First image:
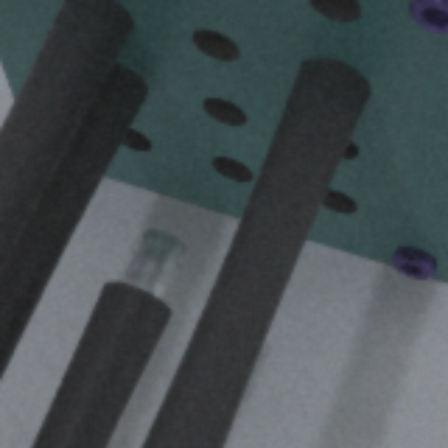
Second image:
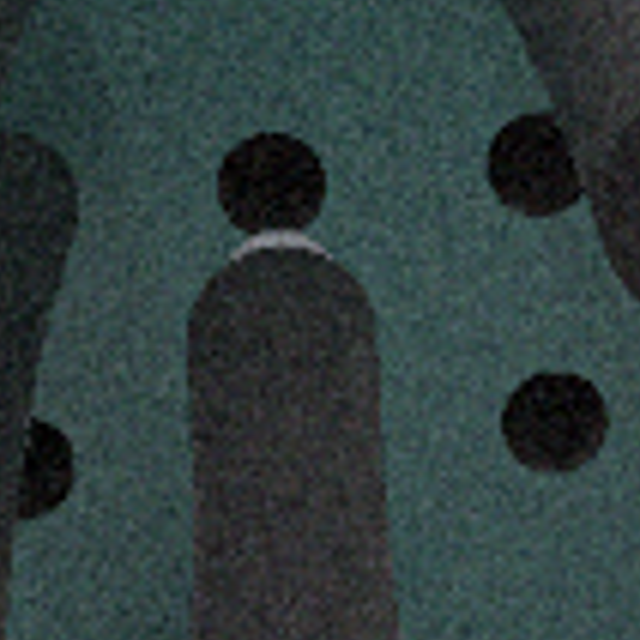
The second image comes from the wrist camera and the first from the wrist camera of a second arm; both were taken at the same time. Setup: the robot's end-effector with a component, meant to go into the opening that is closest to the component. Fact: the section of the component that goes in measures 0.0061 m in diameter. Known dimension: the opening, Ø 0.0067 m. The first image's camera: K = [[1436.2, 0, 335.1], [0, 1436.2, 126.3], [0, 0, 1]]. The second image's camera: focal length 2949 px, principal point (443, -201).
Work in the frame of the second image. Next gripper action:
It's lined up and straight, so guide it straight in.
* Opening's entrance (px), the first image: (224, 112)
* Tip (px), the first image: (166, 240)
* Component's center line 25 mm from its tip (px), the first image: (84, 412)
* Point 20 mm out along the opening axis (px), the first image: (169, 234)
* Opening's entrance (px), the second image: (271, 185)
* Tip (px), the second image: (280, 285)
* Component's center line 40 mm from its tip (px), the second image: (293, 580)
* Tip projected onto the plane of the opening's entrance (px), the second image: (271, 183)
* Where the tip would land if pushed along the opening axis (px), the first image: (224, 111)
